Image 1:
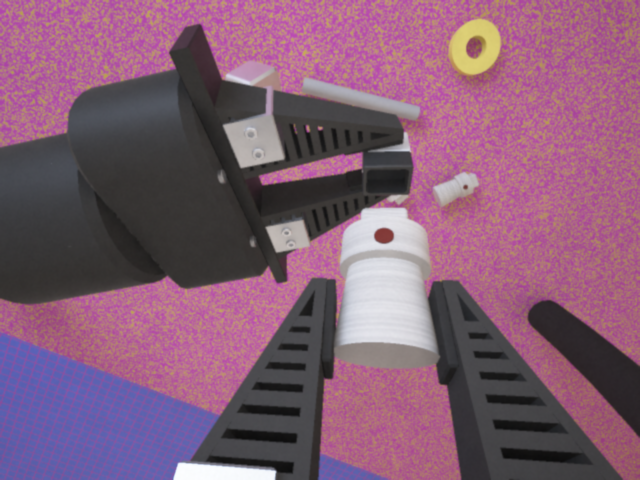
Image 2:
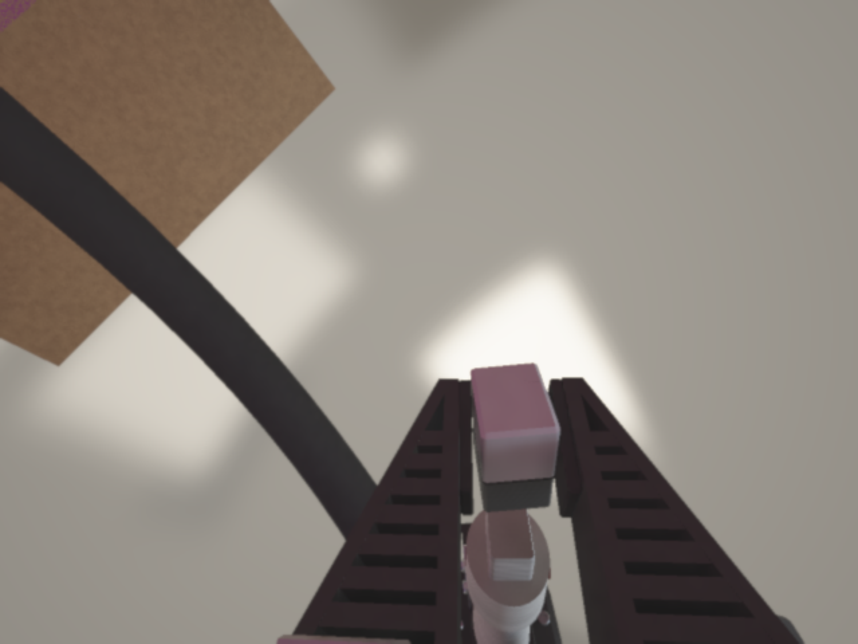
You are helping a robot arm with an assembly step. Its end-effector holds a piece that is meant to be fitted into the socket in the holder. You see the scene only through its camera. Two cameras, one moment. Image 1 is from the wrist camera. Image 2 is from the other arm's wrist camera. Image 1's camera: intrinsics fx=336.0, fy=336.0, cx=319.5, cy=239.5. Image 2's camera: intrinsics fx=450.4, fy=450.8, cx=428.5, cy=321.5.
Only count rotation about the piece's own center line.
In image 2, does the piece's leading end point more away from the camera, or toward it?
toward
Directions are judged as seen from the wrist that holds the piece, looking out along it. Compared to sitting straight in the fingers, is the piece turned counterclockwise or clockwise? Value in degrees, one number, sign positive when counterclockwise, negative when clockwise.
+4
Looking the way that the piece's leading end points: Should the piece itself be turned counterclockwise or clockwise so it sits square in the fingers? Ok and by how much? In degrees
4 degrees clockwise
